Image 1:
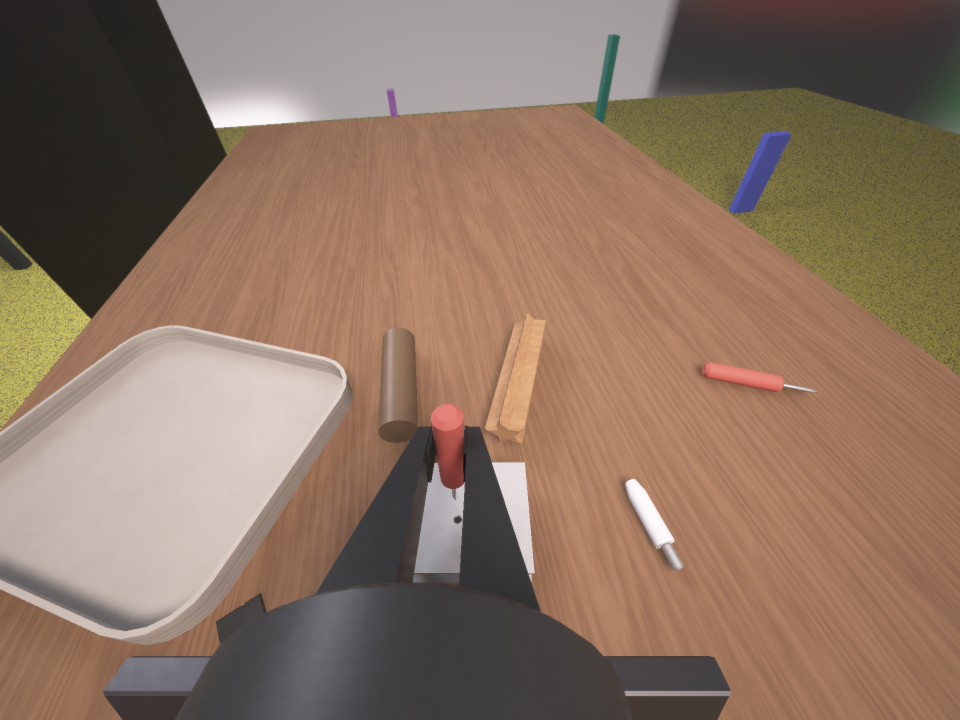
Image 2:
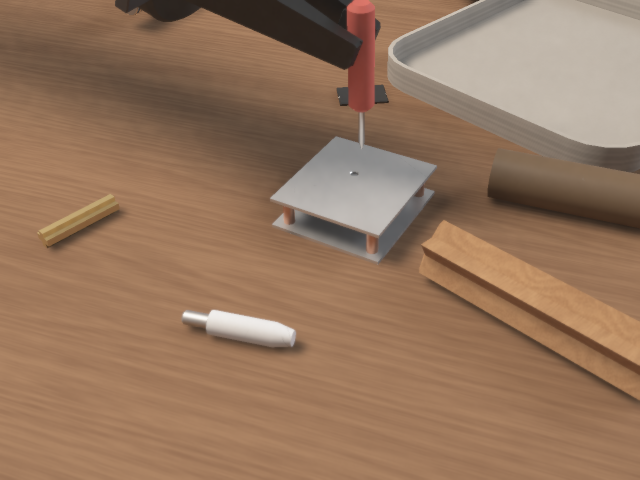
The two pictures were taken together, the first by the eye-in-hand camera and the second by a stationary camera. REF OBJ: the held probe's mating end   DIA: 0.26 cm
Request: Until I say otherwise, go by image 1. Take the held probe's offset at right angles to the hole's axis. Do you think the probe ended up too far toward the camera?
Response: No
